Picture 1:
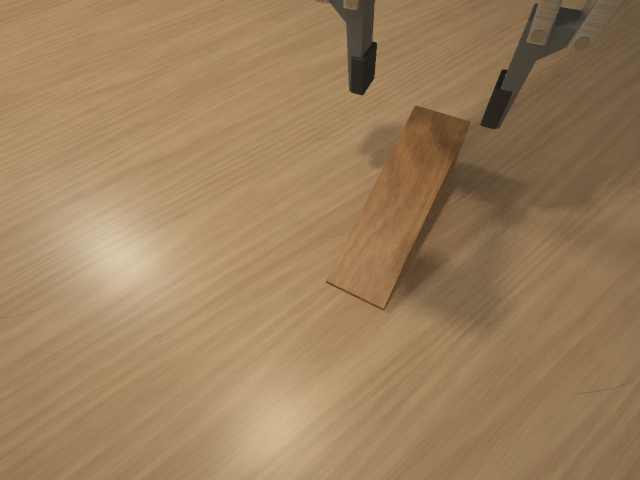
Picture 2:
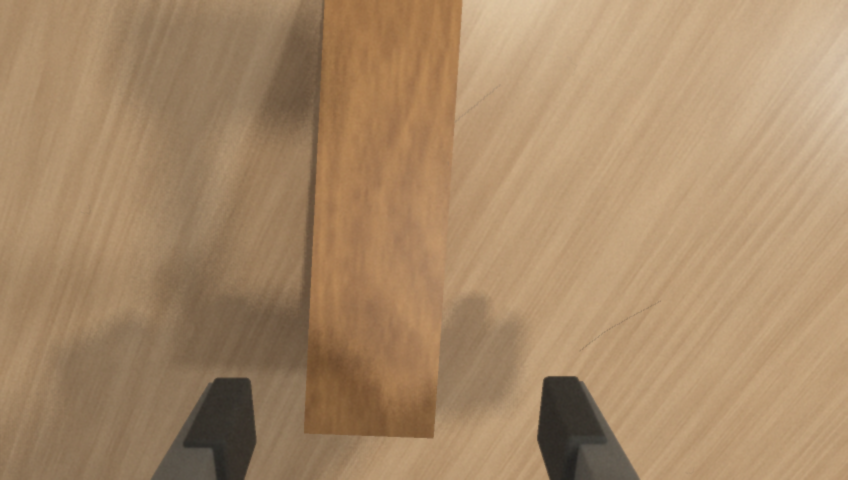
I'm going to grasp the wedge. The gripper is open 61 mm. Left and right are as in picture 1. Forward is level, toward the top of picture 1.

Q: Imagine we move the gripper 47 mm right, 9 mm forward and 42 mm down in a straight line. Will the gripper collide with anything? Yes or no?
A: Yes
